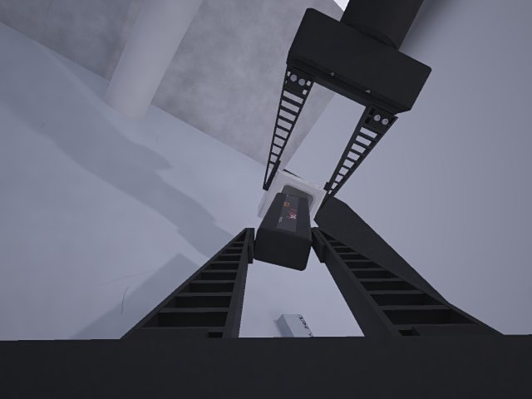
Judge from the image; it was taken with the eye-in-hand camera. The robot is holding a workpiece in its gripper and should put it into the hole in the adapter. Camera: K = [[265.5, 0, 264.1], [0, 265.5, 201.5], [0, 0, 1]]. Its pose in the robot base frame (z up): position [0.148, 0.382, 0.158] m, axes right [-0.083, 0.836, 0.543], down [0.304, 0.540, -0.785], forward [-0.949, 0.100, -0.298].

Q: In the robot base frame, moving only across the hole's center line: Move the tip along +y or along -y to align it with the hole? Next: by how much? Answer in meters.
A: 0.0056 m +y
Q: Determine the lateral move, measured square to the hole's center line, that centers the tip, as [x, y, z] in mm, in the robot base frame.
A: [-0.7, 5.6, 4.1]
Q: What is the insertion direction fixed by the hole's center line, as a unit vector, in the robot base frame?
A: [-0.99, 0.00, -0.16]
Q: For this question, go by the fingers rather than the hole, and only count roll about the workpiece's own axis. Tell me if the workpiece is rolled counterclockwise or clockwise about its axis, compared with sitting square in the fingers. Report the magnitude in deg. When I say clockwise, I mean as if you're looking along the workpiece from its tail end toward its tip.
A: 11 deg clockwise
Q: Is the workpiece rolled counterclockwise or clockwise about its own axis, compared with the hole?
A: counterclockwise
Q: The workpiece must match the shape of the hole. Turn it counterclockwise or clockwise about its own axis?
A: clockwise
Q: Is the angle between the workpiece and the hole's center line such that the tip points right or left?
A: right
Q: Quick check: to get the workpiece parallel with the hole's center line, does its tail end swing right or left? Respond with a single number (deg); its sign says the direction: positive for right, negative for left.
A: 8
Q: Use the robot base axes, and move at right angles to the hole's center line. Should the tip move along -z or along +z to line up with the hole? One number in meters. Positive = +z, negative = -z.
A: 0.0041
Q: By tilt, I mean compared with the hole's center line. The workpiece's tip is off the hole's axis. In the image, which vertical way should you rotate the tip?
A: Down
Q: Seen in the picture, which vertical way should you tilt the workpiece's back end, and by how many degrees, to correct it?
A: Up, 3°
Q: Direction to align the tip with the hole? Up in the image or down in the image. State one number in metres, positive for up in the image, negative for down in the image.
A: 0.0004
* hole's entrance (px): x=295, y=200
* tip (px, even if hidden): x=290, y=205
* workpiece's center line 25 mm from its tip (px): x=289, y=212
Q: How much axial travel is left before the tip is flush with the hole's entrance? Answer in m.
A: Can't tell exactly from nearly end-on: roughly 0.0140 to 0.0400 m. A side view would help.
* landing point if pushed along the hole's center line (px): x=288, y=200
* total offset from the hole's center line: 0.0070 m
